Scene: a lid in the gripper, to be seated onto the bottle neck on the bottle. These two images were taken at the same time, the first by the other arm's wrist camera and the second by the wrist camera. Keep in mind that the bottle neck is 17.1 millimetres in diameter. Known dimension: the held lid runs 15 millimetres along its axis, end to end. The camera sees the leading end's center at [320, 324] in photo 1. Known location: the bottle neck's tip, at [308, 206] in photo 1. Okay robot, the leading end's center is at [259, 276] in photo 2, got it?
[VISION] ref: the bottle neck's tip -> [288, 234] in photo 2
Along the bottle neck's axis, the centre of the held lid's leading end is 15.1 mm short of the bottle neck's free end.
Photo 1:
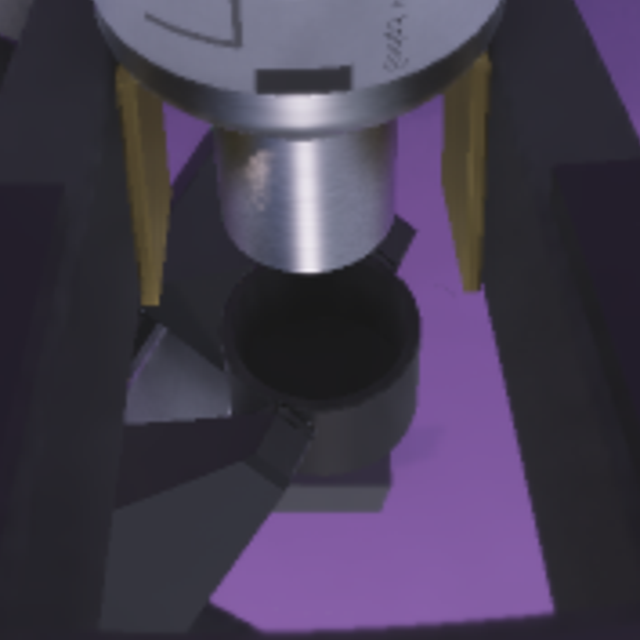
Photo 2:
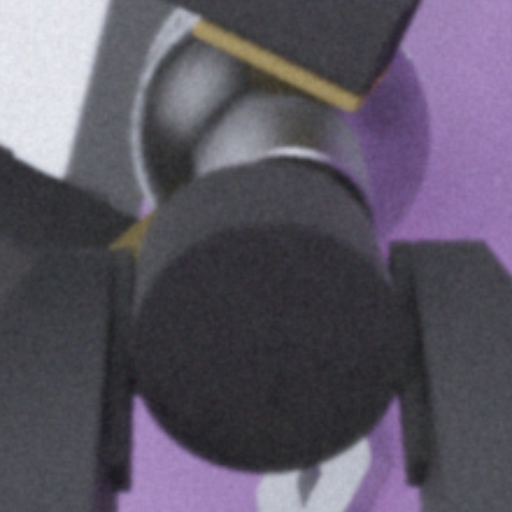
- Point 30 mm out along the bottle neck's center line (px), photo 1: [314, 373]
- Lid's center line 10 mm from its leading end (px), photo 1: [322, 373]
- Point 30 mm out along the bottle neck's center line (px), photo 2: [299, 379]
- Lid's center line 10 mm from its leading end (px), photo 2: [265, 326]
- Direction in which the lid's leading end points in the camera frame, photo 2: [-0.02, -0.31, 0.95]
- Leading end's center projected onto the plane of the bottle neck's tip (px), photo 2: [257, 213]
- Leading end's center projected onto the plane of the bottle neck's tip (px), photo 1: [317, 233]

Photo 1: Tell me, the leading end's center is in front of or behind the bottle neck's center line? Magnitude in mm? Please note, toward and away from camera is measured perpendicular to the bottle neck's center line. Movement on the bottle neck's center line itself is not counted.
4 mm in front

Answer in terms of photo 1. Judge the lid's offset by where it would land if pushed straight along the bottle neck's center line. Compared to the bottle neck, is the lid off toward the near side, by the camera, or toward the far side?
Toward the near side, 4 mm.

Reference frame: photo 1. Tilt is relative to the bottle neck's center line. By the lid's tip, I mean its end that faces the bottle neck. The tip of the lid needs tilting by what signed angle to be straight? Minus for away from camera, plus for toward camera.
-2.1°

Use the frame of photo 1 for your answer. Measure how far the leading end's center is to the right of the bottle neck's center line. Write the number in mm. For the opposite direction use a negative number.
+1

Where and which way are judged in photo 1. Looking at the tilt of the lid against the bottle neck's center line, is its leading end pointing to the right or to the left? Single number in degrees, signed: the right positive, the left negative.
-0.9

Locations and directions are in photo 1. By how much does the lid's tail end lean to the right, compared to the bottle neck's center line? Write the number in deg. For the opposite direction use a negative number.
+0.9

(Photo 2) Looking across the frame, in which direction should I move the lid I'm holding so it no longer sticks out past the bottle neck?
To the right.

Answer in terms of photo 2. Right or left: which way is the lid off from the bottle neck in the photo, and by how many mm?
Left, 3 mm
